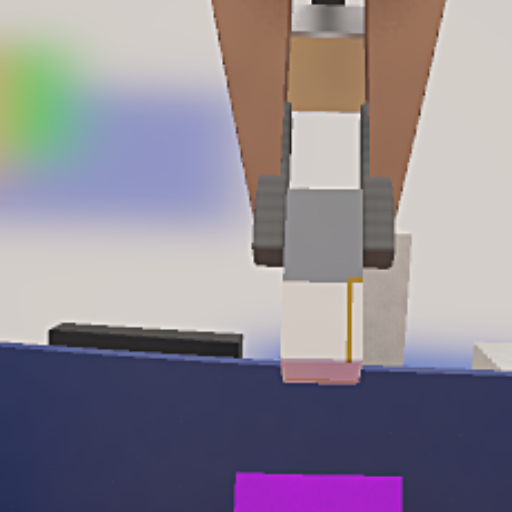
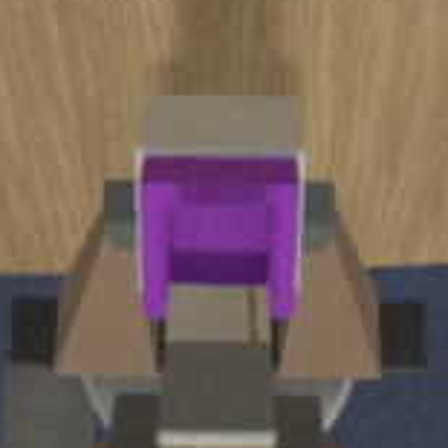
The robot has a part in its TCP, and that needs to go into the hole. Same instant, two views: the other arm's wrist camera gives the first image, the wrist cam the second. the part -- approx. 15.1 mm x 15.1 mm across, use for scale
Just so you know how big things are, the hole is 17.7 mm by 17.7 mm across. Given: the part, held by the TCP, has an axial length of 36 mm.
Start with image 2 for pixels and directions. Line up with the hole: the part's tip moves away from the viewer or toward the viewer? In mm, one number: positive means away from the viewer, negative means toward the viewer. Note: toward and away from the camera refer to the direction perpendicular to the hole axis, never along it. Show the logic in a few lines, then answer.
Image 2: leading end at (218, 323), hole at (218, 253)
Image 1: leading end at (321, 373), hole at (318, 487)
Let g be the gap along the axis, d the offset away from image 2's camera, and s the offset to the right in image 2
s ≈ 0.0 mm
In image 2 it looks 11.2 mm out along the axis: 0.51 g + 0.86 d = 11.2
In image 1 it looks 21.7 mm out along the axis: 0.99 g + 0.15 d = 21.7
Solving: g = 21.9 mm, d = 0.0 mm
Answer: 0.0
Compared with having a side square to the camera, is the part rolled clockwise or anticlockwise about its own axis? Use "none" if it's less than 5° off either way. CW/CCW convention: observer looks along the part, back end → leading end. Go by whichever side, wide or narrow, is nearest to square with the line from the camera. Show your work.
Across its leading end, its midline runs from (173, 323) to (262, 324)
Square to the camera, that would run from (173, 323) to (262, 324)
So it's rolled about 0°
Answer: none
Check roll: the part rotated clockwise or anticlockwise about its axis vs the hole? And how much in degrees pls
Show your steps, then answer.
Across its leading end, its midline runs from (173, 323) to (262, 324)
Matched to the hole, that would run from (173, 323) to (262, 324)
So it's rolled about 0°
Answer: 0°
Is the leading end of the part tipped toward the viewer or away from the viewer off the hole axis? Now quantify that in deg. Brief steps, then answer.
If it were straight, the part would be seen about 34° from end-on
It's seen about 34° from end-on
Its back end leans 34 - 34 = 0°
Answer: 0°
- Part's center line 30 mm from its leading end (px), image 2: (216, 446)
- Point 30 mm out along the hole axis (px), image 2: (217, 353)
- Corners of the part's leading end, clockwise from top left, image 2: (172, 285), (264, 286), (261, 359), (173, 358)
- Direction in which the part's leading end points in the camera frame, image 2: [0.00, -0.31, 0.95]
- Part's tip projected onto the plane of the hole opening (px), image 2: (218, 253)
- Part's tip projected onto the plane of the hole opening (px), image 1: (318, 487)
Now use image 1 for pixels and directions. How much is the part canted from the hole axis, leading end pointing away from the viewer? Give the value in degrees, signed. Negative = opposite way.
0
